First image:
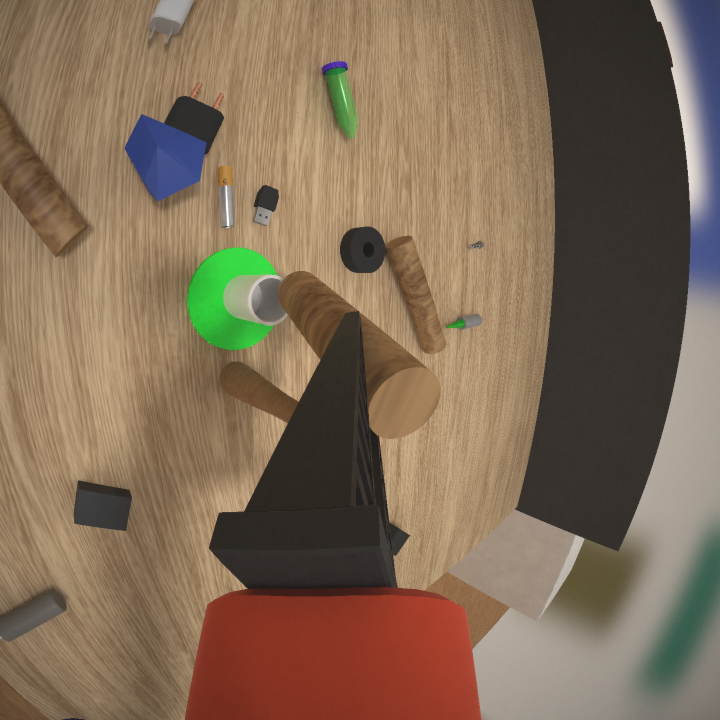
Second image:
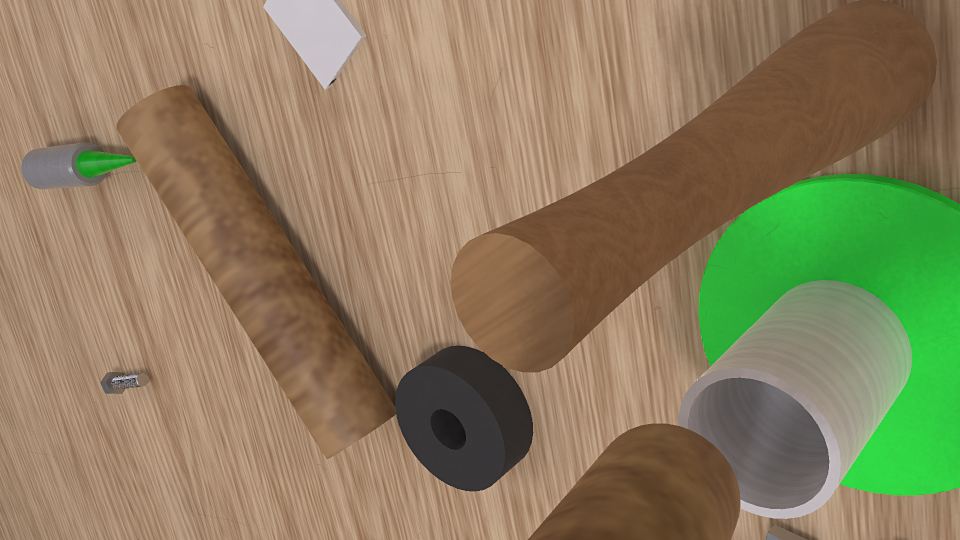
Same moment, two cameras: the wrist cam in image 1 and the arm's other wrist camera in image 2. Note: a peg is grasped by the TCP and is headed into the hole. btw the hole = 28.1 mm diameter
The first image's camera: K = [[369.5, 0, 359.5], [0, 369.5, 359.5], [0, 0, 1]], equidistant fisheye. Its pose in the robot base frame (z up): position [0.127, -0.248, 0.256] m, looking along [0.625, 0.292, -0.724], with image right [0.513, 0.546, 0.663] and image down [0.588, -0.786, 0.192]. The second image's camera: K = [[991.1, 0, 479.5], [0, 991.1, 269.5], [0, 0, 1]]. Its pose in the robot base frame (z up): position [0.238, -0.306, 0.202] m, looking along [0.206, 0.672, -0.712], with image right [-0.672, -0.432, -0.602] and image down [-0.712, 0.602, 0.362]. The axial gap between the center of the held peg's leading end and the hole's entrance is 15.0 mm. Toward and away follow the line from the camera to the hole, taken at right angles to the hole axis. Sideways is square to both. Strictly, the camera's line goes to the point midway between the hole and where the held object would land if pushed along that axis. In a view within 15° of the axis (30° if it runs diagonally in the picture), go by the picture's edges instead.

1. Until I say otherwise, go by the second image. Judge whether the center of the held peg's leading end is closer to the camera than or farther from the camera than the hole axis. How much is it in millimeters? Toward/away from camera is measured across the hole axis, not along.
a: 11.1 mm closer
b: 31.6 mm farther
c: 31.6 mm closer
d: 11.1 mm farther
d
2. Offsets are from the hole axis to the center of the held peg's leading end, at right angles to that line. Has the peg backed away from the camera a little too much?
Yes
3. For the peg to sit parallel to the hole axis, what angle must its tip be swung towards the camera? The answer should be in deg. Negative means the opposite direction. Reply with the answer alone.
20
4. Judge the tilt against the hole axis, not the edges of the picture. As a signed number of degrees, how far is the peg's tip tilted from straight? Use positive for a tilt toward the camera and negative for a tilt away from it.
-20°
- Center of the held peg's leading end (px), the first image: (299, 292)
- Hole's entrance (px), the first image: (271, 300)
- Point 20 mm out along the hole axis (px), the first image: (287, 302)
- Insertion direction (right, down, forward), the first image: [-0.66, -0.19, 0.72]
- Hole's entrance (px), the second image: (755, 444)
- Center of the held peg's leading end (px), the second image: (665, 494)
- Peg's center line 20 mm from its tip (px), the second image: (640, 536)
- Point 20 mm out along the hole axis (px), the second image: (709, 499)
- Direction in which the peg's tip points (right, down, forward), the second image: [0.38, -0.15, 0.91]
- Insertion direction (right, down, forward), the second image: [0.60, -0.36, 0.71]
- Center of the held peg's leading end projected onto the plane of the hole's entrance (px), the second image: (700, 454)
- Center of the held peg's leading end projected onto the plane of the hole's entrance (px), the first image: (287, 291)
